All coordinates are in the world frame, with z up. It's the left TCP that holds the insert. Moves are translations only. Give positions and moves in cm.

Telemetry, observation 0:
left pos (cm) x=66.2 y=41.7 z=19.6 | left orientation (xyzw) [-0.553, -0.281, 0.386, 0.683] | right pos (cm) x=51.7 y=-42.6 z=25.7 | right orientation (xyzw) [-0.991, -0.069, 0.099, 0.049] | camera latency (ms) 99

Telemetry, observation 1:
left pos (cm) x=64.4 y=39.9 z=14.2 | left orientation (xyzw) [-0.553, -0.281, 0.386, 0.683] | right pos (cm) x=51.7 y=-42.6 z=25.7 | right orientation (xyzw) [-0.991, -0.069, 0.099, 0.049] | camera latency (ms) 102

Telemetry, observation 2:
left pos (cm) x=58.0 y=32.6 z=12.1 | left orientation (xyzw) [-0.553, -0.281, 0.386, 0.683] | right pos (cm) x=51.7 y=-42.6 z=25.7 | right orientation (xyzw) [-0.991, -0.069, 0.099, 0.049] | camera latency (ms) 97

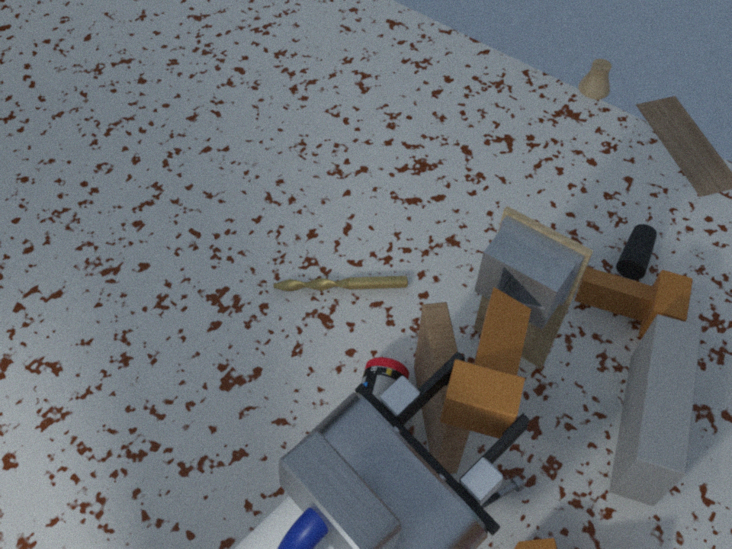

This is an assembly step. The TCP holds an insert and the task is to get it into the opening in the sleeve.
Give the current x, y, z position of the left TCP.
x=58.0 y=32.6 z=12.1
